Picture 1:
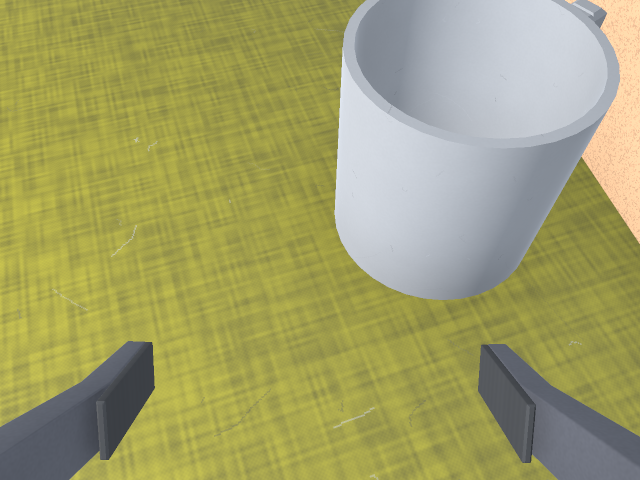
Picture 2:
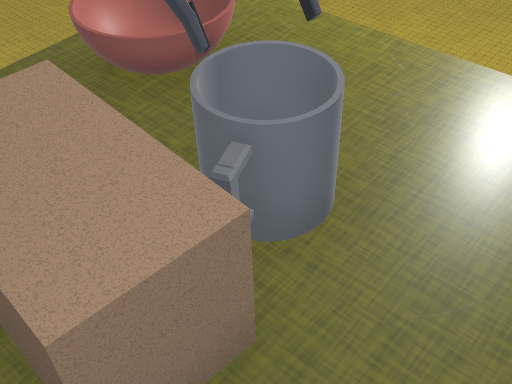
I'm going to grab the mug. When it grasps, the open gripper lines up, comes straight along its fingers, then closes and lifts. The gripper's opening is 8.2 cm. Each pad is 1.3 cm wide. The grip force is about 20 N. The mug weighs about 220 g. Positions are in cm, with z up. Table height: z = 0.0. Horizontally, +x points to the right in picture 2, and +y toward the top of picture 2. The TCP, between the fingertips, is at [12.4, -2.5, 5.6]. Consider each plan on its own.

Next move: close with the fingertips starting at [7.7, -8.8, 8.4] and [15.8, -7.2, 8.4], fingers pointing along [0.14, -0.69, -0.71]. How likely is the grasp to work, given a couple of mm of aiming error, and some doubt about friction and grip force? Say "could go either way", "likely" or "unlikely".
unlikely

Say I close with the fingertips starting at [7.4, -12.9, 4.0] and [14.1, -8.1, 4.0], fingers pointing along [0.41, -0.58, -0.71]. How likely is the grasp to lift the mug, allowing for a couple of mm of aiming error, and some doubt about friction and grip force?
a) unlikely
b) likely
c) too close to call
c

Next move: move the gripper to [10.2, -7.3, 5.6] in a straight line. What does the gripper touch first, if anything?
Nothing
